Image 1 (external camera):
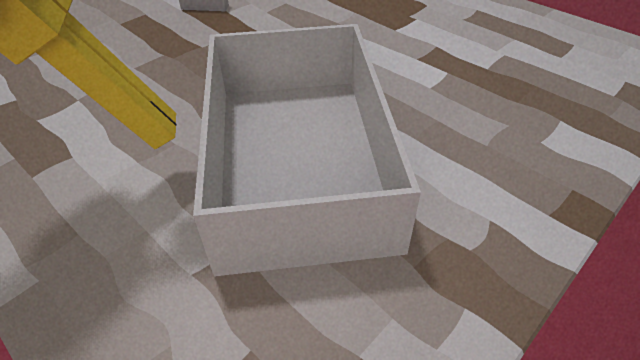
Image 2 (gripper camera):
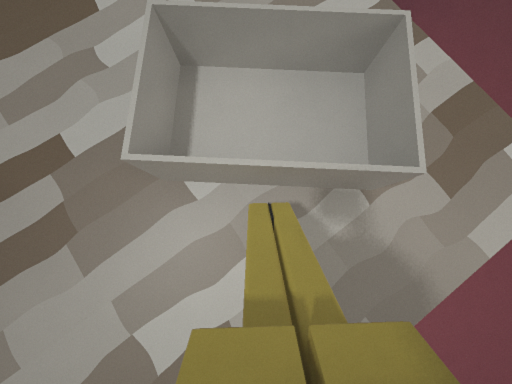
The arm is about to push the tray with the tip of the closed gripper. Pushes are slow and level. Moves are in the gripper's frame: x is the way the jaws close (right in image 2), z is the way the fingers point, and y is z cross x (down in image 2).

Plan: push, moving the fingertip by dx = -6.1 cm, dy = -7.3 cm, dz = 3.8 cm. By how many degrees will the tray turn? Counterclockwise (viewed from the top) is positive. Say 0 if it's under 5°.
-26
